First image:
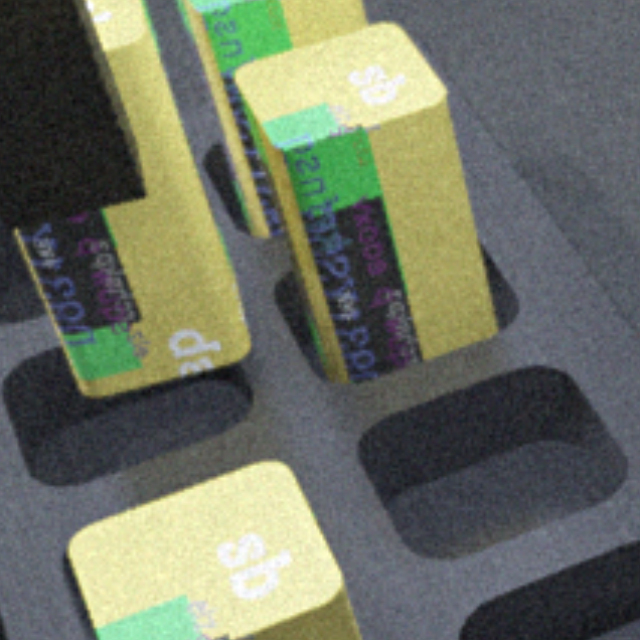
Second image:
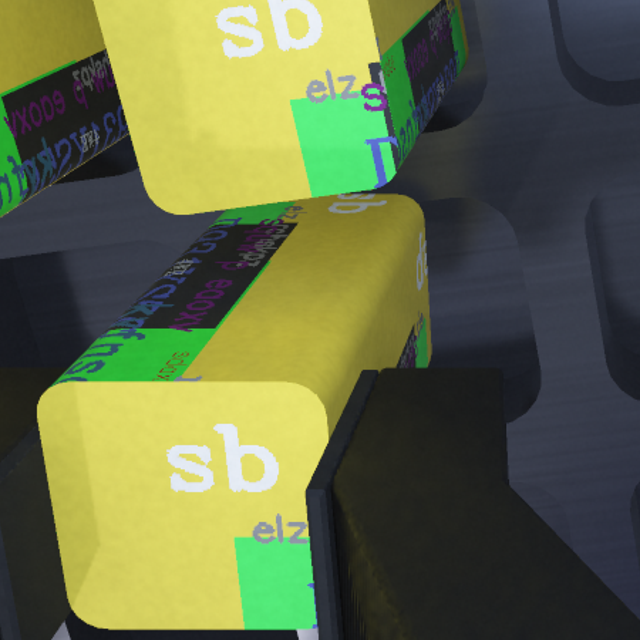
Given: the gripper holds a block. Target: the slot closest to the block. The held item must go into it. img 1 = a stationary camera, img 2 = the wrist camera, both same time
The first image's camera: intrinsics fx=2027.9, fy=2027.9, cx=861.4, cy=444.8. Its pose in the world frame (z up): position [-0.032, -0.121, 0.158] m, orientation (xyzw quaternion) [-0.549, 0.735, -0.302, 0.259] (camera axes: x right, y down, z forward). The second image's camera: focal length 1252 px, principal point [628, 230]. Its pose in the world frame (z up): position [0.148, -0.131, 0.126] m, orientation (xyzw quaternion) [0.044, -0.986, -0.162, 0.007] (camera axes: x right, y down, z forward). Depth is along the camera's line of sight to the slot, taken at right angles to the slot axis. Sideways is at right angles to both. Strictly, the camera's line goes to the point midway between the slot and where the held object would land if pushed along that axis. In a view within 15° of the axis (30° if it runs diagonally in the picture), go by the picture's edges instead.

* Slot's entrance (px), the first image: [126, 393]
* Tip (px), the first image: [159, 329]
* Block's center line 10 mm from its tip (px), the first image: [135, 264]
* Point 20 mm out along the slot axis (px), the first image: [74, 260]
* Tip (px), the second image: [331, 286]
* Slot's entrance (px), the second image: [407, 324]
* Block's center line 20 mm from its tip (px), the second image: [281, 368]
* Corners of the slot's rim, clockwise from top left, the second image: [257, 224], [508, 190], [549, 419], [313, 449]
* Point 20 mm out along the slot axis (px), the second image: [370, 408]
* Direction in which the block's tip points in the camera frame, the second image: [0.00, -0.32, 0.95]
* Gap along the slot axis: 2.7 mm
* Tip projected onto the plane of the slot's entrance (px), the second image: [337, 277]
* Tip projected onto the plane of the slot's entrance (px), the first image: [165, 346]

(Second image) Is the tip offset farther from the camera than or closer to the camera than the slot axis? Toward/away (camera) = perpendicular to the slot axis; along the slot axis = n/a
Closer

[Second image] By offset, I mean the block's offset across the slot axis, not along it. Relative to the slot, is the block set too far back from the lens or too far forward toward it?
Too far forward toward the lens, 1.3 mm.

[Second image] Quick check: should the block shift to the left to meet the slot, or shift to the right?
It should shift to the right.

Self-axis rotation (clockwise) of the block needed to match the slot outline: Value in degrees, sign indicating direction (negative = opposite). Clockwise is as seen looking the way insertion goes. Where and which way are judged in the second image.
-8.1

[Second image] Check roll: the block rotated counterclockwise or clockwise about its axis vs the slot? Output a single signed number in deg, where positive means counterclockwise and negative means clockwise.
-8.1
